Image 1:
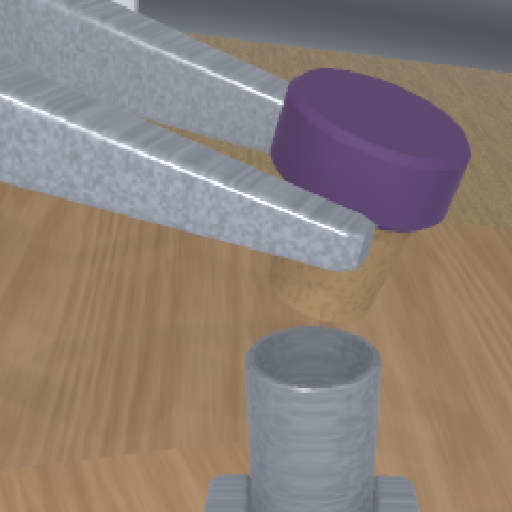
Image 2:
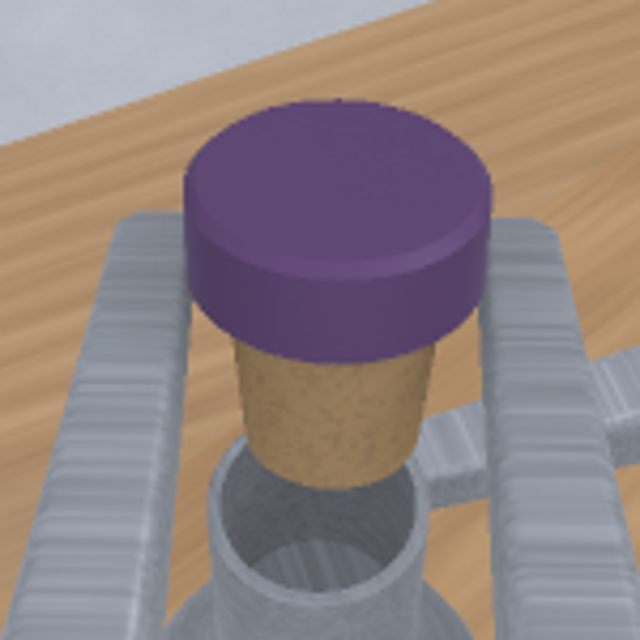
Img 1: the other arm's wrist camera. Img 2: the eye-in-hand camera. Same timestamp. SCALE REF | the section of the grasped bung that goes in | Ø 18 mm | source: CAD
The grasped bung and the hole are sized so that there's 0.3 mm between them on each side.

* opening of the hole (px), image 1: (313, 355)
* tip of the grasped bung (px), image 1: (319, 290)
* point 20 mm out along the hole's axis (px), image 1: (314, 230)
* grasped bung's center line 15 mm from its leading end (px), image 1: (352, 198)
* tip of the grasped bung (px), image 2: (332, 428)
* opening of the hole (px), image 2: (318, 502)
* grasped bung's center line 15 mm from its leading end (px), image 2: (335, 296)
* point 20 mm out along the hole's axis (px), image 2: (319, 391)
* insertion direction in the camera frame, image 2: [-0.03, 0.57, 0.82]
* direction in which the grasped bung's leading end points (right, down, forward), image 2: [-0.03, 0.79, 0.61]
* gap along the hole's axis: 12 mm
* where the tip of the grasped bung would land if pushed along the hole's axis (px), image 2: (331, 489)
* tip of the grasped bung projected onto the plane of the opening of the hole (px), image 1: (318, 360)
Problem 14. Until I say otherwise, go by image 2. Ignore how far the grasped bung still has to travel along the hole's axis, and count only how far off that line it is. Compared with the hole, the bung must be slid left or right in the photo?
Left
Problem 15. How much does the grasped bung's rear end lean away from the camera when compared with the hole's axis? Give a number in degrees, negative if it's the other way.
18
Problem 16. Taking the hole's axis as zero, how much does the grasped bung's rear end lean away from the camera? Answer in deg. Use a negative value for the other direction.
18
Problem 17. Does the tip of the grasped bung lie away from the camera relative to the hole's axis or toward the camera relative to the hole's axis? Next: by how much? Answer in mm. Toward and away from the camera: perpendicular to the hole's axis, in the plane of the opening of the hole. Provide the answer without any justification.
1 mm away
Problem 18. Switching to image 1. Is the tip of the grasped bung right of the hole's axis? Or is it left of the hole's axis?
right
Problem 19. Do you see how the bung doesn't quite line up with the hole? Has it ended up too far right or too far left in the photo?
It's ended up too far right.
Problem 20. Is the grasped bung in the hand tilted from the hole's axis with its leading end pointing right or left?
left
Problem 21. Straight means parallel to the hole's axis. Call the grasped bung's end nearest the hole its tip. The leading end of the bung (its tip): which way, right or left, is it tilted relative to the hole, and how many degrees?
Left, 17°
